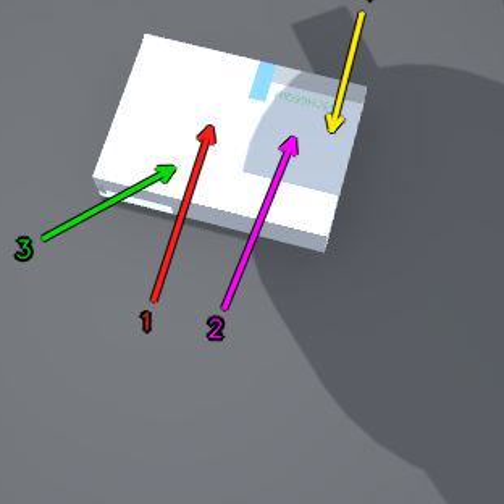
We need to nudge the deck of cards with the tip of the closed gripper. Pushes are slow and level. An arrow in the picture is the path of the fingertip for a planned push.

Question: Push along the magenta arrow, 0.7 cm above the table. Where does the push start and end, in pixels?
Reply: From [224, 307] to [293, 139]

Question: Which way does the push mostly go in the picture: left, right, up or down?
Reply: up

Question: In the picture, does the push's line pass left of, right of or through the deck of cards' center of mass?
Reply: Right of it

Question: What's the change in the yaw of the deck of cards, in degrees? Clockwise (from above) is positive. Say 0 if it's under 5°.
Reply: -44
